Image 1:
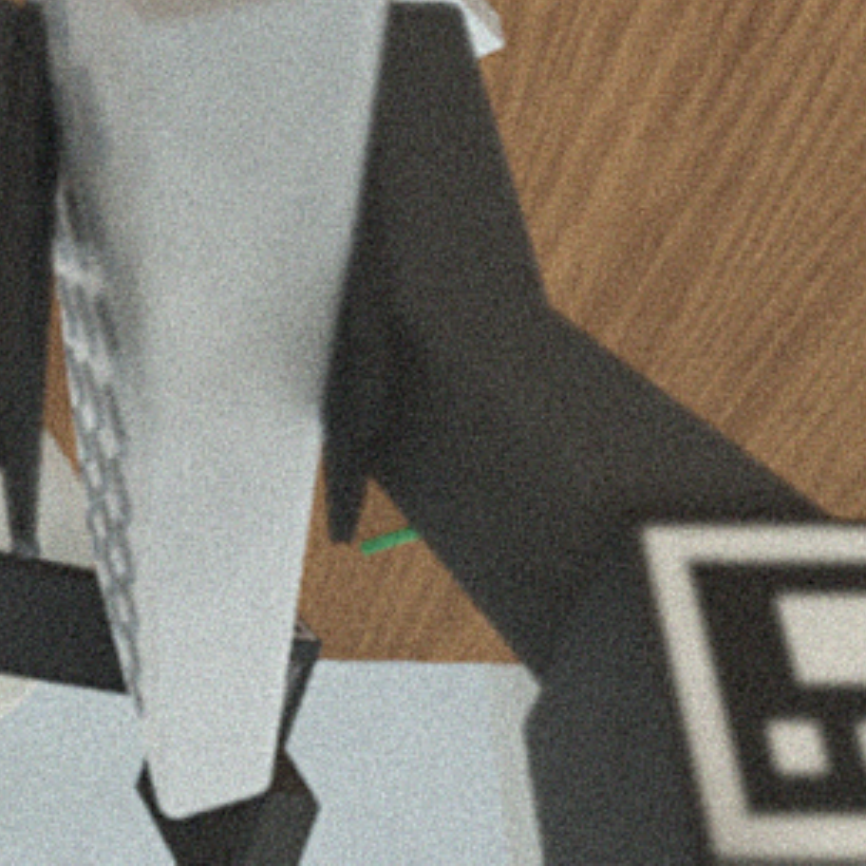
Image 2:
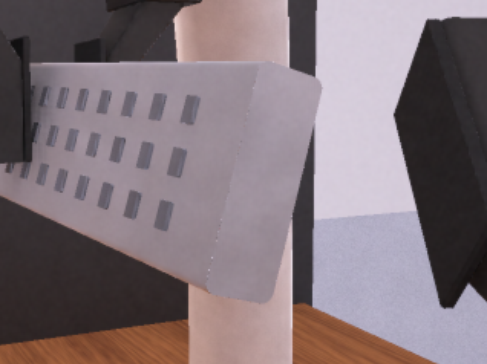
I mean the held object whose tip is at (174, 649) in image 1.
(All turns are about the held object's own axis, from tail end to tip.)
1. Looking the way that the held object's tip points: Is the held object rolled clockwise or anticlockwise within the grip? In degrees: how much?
anticlockwise, 15.8 degrees
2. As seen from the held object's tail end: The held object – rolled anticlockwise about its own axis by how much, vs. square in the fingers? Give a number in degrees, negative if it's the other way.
+15.8
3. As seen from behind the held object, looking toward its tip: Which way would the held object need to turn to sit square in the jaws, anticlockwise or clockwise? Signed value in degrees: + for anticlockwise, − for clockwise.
-15.8
